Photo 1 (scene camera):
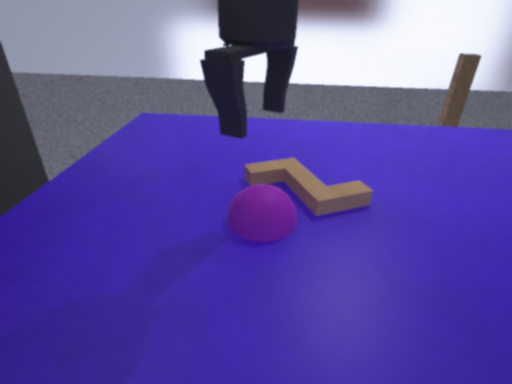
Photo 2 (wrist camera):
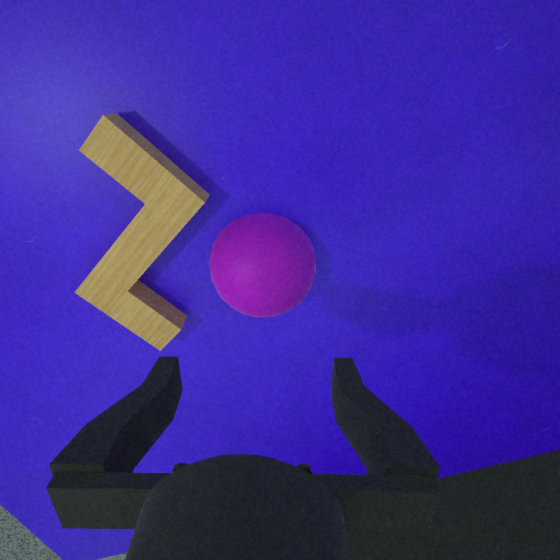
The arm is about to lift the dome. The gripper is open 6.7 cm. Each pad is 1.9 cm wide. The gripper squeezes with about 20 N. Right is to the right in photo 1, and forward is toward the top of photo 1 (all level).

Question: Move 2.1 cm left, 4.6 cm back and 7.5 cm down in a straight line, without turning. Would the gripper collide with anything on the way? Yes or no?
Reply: Yes
